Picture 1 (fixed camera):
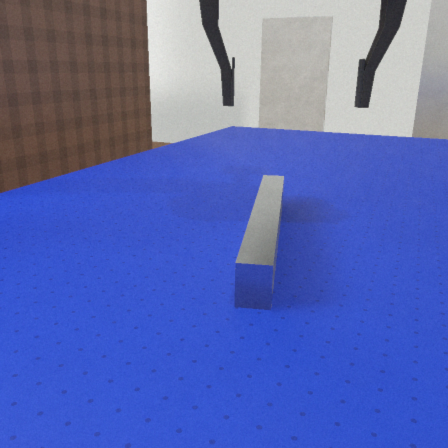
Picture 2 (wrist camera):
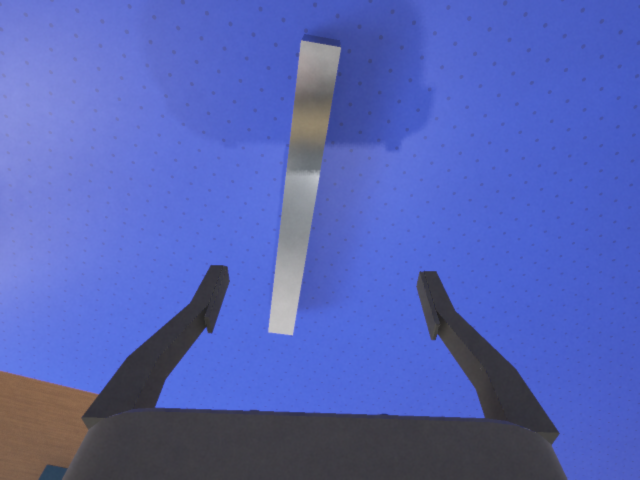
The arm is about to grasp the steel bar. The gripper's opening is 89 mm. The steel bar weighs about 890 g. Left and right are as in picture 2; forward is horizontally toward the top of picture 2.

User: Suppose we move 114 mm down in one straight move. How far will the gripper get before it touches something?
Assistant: About 99 mm

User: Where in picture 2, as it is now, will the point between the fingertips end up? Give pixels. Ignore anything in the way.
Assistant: (325, 173)

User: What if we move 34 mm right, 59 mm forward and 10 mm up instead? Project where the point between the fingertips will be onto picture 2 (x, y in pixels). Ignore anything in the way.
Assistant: (417, 168)

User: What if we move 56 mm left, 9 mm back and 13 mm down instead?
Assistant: (214, 270)

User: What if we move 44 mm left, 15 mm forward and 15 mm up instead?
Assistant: (216, 268)

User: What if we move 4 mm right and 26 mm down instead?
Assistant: (331, 244)

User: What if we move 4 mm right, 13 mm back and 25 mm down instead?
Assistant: (330, 265)

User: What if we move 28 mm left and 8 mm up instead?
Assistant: (261, 285)

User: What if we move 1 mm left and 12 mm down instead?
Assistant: (320, 259)
